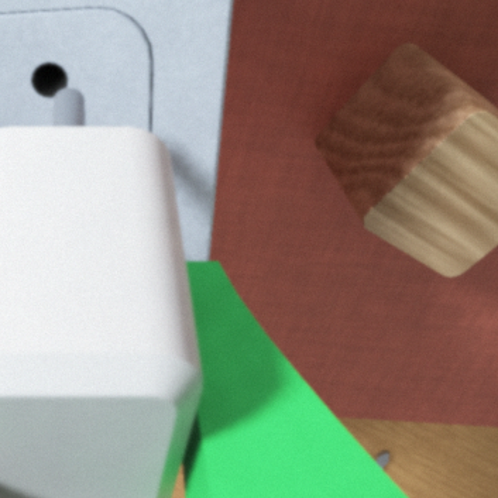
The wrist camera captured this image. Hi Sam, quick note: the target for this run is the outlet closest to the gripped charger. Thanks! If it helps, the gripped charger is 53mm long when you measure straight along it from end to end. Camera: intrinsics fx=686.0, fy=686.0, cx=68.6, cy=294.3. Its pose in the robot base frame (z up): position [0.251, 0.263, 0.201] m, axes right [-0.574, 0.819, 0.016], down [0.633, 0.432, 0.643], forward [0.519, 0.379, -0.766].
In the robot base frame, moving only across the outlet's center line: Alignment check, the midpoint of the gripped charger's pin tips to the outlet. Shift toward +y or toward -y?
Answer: -y

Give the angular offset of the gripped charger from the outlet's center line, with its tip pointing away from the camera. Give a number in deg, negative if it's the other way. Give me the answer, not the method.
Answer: -11

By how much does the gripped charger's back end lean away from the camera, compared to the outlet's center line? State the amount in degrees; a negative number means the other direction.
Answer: 11

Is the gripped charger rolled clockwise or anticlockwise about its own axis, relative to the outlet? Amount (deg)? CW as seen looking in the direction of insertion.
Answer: Clockwise, 3 degrees

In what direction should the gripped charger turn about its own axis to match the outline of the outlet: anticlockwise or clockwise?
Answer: Anticlockwise

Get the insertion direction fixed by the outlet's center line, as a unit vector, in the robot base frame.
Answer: [0.00, 0.00, -1.00]

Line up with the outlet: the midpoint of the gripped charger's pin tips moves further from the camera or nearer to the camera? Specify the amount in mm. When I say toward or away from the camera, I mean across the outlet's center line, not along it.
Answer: Further, 2.3 mm

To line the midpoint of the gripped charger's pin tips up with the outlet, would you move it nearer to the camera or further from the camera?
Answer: Further

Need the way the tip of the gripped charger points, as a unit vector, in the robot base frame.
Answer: [-0.16, -0.09, -0.98]

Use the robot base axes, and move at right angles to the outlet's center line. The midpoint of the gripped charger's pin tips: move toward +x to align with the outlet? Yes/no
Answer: Yes

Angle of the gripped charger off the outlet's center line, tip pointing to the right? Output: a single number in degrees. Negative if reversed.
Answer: 1

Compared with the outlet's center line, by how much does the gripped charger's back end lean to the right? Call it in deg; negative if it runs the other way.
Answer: -1

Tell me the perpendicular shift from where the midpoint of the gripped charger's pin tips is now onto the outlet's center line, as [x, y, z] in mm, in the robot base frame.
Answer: [3.2, -0.6, 0.0]

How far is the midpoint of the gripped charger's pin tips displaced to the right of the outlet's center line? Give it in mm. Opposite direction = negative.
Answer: 2.3

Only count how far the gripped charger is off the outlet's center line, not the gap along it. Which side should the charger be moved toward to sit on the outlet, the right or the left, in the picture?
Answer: left
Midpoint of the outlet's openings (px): [54, 135]
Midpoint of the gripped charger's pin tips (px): [69, 152]
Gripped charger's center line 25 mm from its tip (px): [69, 277]
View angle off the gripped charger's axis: 39 degrees

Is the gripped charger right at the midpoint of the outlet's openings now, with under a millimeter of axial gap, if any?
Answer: No
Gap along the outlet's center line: 9.9 mm
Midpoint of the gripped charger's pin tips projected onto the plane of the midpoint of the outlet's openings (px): [68, 123]
